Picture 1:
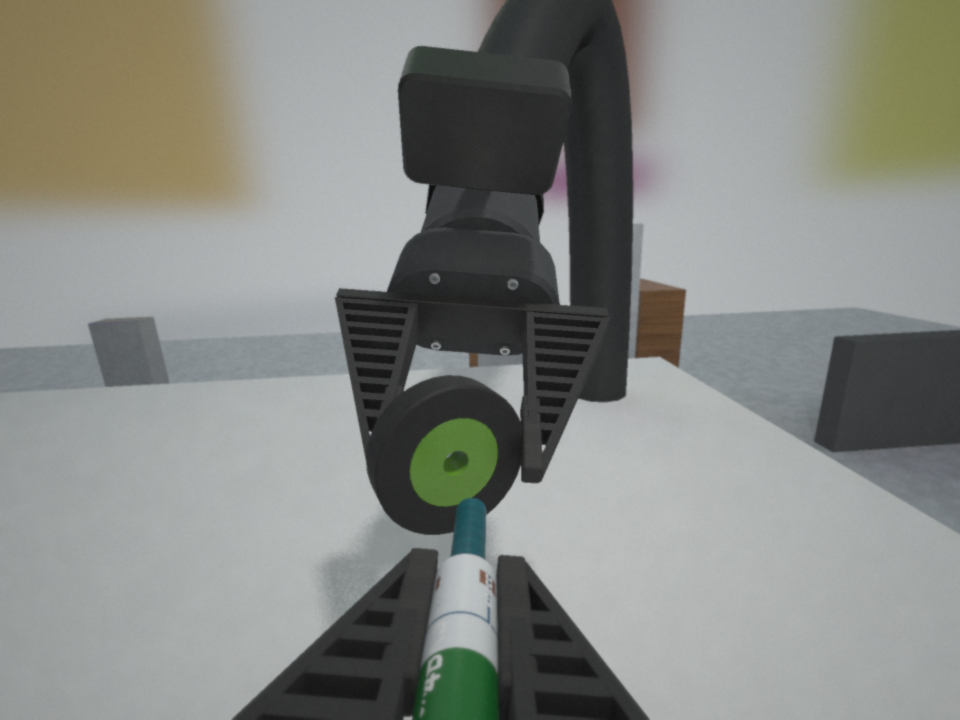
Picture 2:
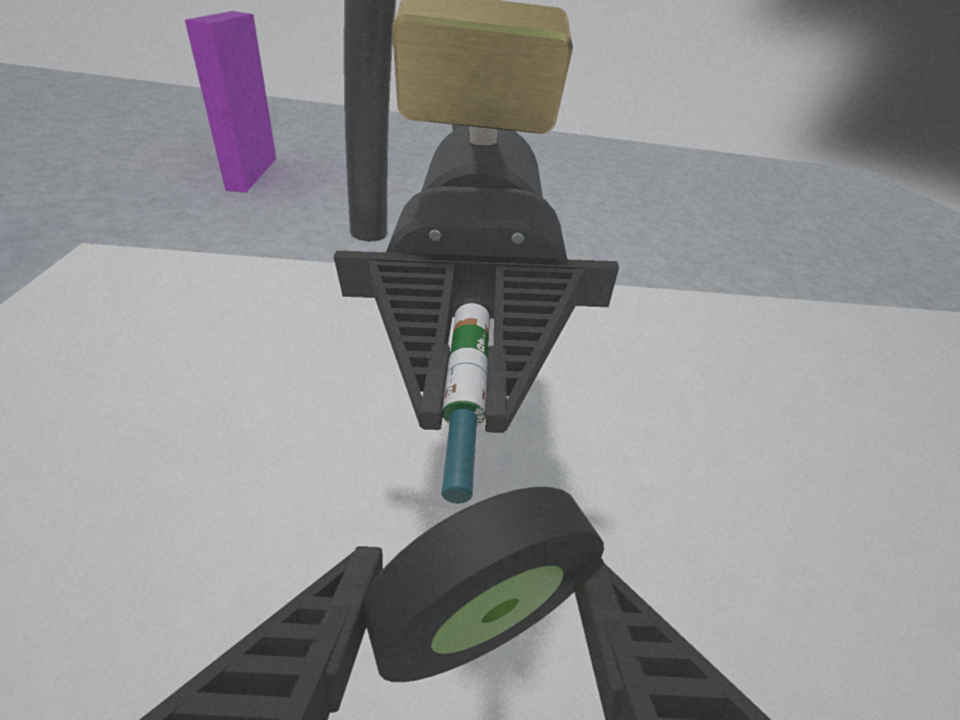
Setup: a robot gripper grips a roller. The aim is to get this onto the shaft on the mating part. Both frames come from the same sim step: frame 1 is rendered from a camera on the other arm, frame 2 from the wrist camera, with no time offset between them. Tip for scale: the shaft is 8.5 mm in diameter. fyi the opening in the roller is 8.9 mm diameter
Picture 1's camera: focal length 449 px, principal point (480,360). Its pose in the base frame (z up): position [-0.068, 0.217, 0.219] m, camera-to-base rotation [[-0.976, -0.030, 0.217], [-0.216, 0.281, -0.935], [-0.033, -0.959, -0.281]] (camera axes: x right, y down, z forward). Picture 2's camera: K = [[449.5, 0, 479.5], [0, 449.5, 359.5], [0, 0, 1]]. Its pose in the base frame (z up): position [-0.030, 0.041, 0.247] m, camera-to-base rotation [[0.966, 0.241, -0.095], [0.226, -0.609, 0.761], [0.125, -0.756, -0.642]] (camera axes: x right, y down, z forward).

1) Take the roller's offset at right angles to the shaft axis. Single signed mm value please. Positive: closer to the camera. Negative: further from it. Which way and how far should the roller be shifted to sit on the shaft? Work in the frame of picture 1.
-4.5

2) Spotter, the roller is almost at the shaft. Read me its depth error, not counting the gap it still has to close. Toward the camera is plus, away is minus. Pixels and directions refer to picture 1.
+4.5 mm

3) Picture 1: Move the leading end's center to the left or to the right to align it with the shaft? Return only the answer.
Right

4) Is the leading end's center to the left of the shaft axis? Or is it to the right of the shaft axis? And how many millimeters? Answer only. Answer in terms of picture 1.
Left, 6.4 mm

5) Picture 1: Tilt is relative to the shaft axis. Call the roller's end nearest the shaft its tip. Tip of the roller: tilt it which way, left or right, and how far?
28° to the left

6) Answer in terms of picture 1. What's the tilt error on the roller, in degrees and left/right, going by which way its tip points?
28° right
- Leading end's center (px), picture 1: (456,463)
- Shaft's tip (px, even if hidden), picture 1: (471,510)
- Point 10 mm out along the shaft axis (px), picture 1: (472,491)
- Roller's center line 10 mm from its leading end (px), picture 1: (444,450)
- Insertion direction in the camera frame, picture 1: [-0.02, 0.23, -0.97]
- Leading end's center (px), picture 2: (476,560)
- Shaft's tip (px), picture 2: (456,496)
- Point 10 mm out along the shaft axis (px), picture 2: (453,532)
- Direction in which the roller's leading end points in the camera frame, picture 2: [-0.43, -0.61, 0.66]
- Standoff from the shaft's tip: 18.7 mm
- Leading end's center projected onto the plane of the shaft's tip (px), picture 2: (480,488)
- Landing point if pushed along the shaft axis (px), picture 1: (451,493)

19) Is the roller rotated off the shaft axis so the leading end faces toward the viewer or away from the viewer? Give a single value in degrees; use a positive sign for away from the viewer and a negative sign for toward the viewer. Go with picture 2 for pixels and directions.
2

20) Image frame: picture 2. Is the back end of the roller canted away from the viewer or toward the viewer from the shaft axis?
Toward
